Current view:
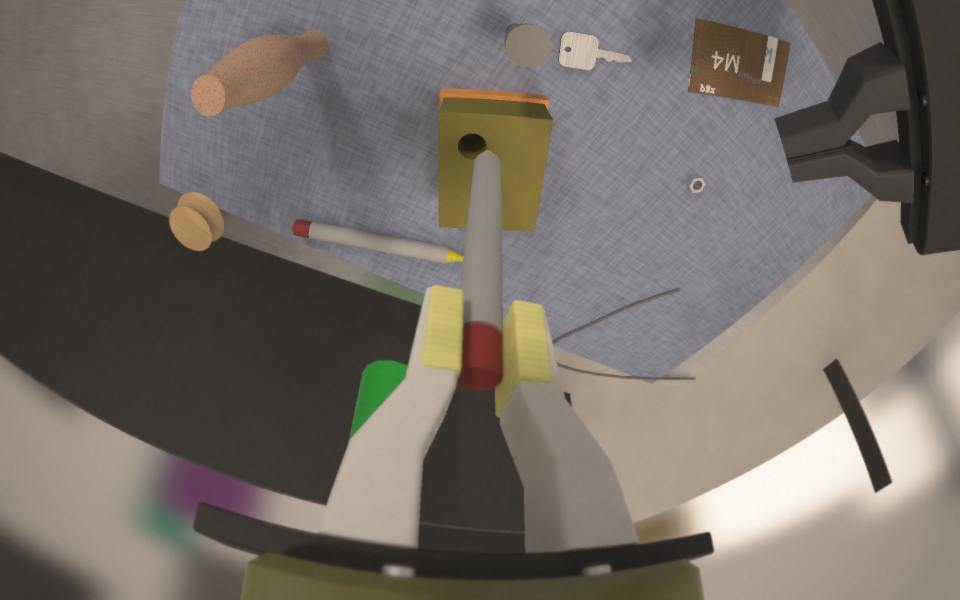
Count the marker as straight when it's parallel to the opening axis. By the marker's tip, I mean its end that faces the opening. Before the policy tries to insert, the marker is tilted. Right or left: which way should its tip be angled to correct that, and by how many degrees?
Left, 2 degrees
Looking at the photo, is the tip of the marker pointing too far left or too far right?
It's pointing too far right.
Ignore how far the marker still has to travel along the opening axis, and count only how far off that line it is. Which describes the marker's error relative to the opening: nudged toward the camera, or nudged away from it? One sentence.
It's nudged away from the camera.
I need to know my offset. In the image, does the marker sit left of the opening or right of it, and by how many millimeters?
Right of it, 8.9 mm
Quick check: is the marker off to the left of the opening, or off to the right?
It's off to the right.
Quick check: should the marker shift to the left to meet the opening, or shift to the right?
It should shift to the left.
